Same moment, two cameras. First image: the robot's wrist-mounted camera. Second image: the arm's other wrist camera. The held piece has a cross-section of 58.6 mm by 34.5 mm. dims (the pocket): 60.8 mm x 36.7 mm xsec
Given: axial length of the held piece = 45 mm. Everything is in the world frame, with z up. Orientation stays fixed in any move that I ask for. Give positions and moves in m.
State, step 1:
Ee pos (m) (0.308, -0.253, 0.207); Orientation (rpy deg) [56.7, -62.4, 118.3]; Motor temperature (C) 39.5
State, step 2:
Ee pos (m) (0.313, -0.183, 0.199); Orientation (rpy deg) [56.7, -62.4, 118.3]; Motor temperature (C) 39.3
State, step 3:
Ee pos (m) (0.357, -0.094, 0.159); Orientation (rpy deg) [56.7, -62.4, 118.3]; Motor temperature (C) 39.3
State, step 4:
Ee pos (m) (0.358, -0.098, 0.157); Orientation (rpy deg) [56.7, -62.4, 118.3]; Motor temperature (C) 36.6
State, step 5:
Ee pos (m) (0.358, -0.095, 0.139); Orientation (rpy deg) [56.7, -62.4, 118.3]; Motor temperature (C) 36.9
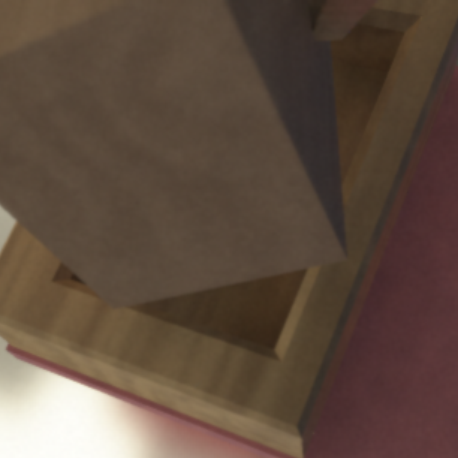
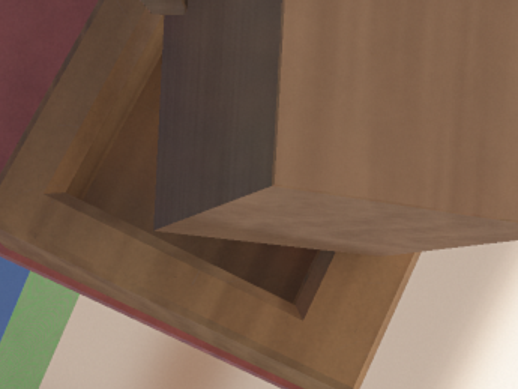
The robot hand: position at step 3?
(0.357, -0.094, 0.159)
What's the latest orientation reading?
[56.7, -62.4, 118.3]
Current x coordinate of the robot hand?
0.358 m
